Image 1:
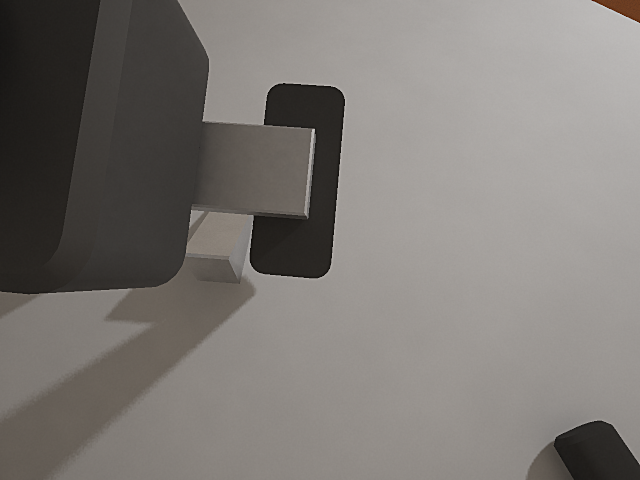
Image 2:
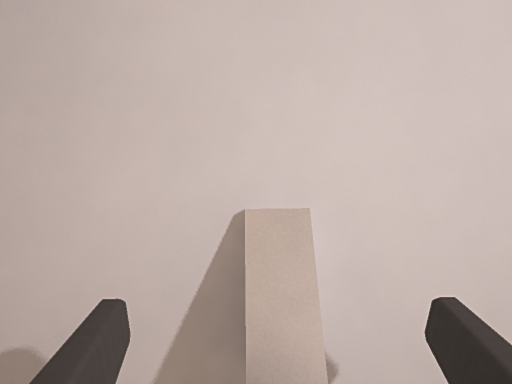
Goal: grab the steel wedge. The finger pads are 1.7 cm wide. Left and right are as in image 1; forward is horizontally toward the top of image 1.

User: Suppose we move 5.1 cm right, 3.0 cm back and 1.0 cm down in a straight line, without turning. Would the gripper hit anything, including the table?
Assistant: Yes
